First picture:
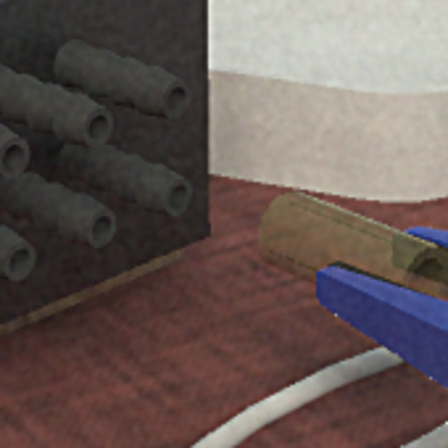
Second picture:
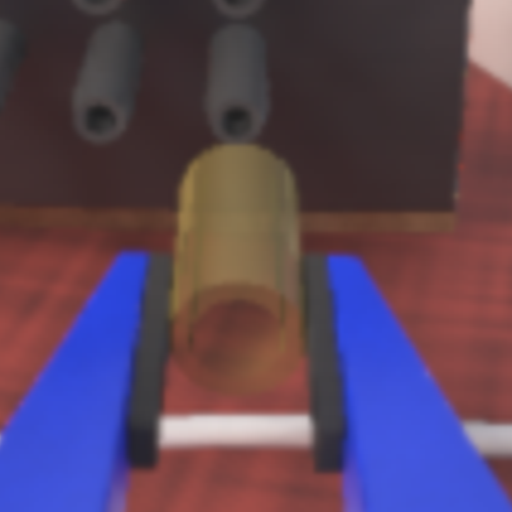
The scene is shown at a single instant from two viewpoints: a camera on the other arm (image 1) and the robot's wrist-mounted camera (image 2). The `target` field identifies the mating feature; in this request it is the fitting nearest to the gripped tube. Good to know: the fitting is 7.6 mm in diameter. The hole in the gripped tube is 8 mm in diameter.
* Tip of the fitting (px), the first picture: (178, 197)
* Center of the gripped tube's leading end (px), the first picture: (283, 227)
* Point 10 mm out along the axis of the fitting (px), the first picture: (225, 215)
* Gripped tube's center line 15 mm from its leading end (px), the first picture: (360, 259)
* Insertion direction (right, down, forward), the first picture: [-0.72, -0.32, 0.62]
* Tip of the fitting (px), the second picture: (236, 122)
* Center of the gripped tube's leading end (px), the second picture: (238, 193)
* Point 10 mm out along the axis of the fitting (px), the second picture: (236, 159)
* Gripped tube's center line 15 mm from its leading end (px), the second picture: (238, 269)
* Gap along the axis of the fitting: 21.5 mm
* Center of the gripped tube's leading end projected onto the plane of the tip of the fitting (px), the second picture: (239, 110)
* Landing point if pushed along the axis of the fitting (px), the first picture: (179, 187)
